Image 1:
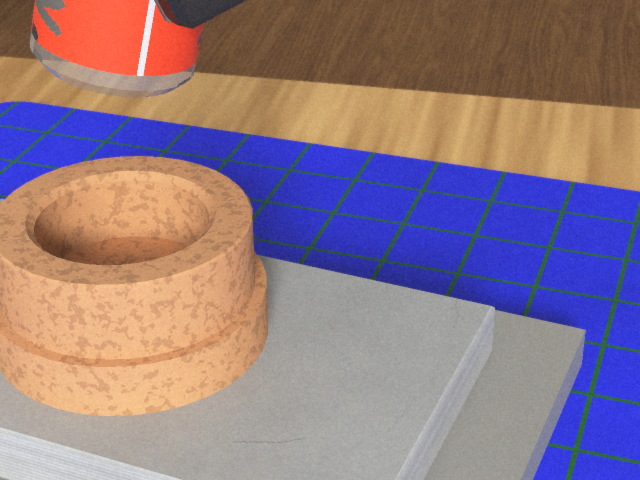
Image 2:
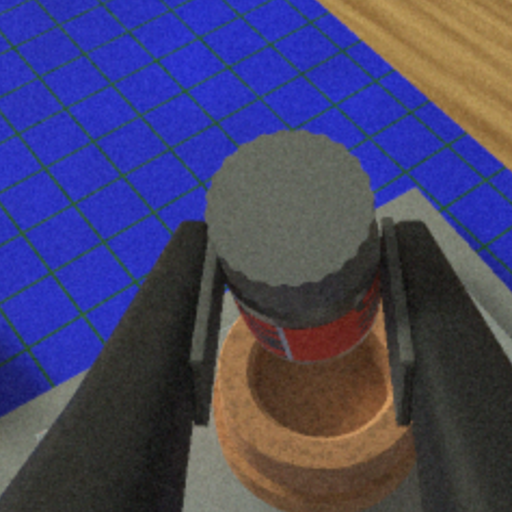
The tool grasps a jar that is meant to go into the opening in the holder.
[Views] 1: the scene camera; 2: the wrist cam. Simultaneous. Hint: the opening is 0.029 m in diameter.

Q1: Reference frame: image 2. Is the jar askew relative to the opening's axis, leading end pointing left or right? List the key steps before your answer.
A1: Leading end at (311, 299)
30 mm back along its center line: (296, 236)
If it were straight, that would be at (313, 199)
The difference has a component of 15.5 px left
At about 6.57 px/mm, that's 15.5 / 6.57 = 2.4 mm
Its back end leans asin(2.4 / 30) = 5° that way, so its leading end points right
Answer: Right

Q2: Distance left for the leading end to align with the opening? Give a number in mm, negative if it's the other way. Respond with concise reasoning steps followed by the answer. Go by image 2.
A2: Leading end at (311, 299), opening at (322, 369)
Gap along the axis ≈ 27.4 mm
Pushed straight in, it lands at (310, 367)
Its miss has a component of 12.3 px left
Scale that way ≈ 4.84 px/mm
Offset = 12.3 / 4.84 = 2.5 mm
Answer: -2.5

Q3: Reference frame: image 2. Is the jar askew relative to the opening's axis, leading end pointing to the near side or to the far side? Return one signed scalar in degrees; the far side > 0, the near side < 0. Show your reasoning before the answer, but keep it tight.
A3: If it were straight, the jar would be seen about 31° from end-on
It's seen about 19° from end-on
Its back end leans 31 - 19 = 12° to the near side, so its leading end points to the far side
Answer: 12

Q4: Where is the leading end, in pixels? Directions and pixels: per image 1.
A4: (111, 67)

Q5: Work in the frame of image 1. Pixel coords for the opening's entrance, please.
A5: (121, 215)

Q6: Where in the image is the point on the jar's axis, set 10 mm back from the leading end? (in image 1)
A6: (121, 6)

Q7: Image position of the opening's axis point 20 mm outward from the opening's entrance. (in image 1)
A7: (111, 105)

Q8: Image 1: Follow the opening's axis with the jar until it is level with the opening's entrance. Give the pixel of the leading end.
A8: (125, 222)
